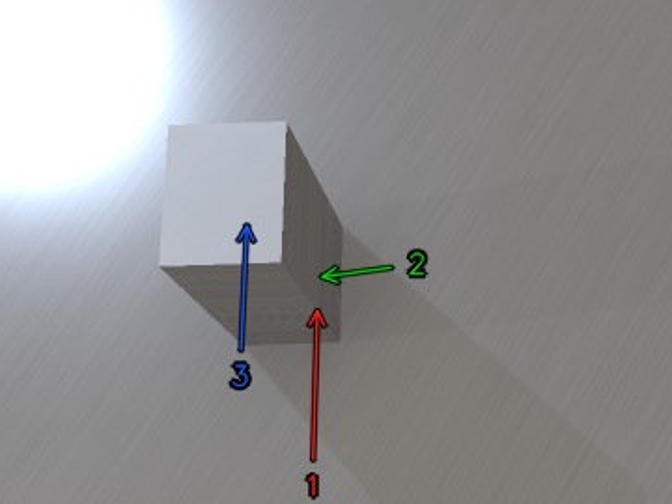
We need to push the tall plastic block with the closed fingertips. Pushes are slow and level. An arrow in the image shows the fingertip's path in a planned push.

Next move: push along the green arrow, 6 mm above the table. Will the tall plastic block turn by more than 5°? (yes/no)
no
